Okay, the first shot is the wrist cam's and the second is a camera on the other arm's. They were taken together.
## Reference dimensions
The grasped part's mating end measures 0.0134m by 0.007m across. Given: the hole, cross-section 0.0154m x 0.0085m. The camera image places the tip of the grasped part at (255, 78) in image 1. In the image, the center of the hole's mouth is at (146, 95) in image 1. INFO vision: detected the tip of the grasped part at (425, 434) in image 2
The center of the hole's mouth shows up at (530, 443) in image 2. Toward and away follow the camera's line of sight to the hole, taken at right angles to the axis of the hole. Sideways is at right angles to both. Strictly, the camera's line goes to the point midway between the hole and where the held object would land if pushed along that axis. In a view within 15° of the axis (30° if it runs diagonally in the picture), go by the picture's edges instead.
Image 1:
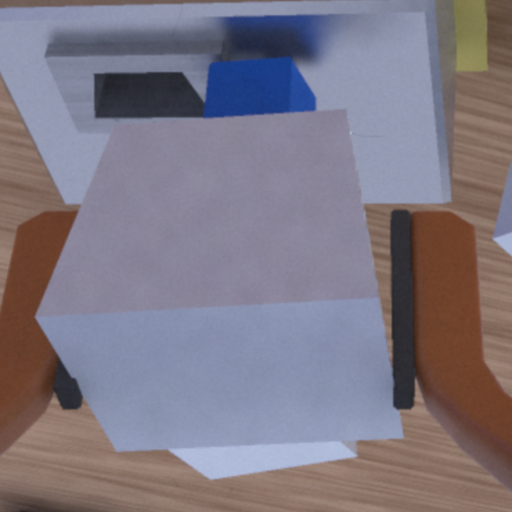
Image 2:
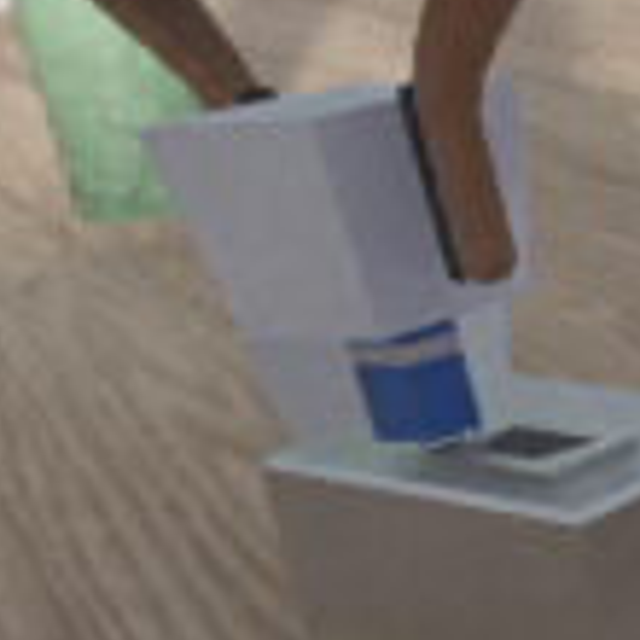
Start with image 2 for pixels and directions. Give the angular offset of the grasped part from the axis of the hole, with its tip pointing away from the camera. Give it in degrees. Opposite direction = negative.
-3

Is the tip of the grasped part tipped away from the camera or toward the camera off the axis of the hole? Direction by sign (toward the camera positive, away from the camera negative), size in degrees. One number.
3

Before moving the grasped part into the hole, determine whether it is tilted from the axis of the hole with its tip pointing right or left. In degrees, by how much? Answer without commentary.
Right, 3°

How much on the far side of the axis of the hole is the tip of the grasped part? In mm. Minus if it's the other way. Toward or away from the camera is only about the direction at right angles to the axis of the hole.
9

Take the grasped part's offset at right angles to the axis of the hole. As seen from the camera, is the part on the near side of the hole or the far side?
far
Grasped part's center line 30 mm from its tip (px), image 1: (240, 298)
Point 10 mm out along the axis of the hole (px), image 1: (130, 161)
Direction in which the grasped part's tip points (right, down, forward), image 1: [0.00, -0.78, 0.62]
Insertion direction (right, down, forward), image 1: [0.07, -0.79, 0.61]
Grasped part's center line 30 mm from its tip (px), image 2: (351, 185)
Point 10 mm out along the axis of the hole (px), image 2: (513, 362)
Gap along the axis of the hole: 1 mm
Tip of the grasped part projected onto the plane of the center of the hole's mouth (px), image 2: (426, 438)
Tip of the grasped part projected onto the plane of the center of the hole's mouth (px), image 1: (256, 74)

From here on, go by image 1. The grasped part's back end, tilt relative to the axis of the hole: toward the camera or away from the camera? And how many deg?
Toward, 1°
